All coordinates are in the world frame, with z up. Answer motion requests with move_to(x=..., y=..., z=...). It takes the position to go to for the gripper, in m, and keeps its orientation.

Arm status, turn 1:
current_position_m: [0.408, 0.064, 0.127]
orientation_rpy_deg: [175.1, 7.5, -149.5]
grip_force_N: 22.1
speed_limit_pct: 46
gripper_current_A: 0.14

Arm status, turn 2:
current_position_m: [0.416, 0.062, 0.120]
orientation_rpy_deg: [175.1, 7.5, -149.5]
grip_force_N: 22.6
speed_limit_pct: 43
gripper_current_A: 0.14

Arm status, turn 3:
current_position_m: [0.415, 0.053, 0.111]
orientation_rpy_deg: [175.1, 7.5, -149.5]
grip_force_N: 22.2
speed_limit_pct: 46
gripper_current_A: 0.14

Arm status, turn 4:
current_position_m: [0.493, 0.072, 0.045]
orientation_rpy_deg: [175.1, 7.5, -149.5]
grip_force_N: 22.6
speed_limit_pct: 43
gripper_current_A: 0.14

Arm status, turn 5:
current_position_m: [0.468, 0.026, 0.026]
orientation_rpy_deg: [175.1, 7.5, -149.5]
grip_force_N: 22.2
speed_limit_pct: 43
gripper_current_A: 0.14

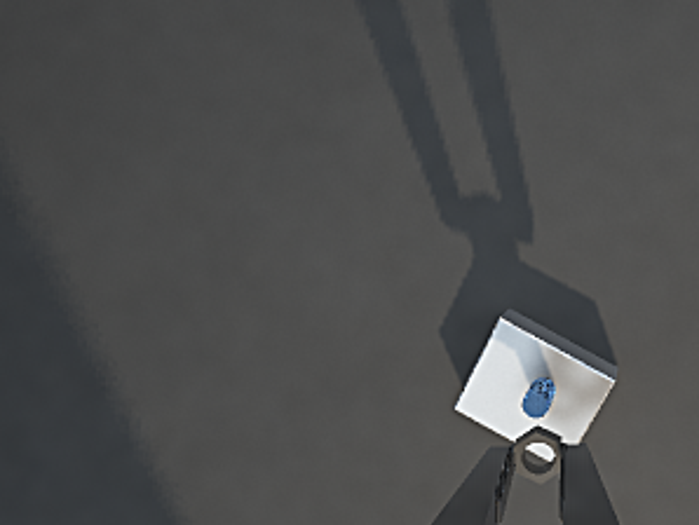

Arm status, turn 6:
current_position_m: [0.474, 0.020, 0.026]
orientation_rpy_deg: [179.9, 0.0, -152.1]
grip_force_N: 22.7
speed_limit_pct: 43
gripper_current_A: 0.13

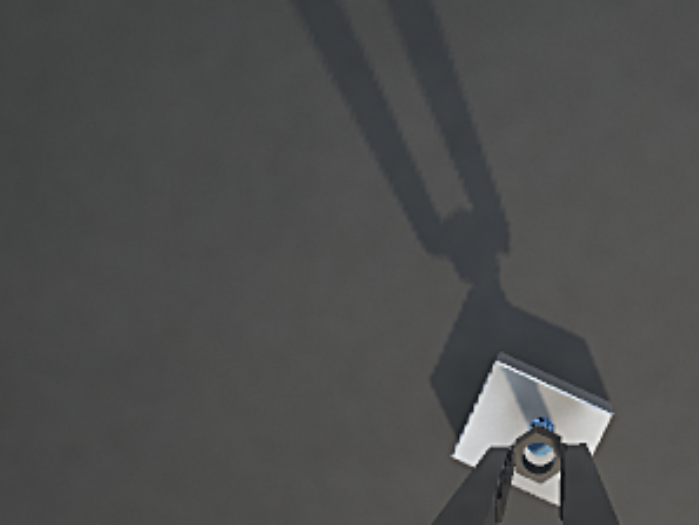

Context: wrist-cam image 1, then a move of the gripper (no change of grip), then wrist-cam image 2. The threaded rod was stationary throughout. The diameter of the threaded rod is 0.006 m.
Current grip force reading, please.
22.7 N
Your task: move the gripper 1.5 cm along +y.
move_to(x=0.474, y=0.035, z=0.026)
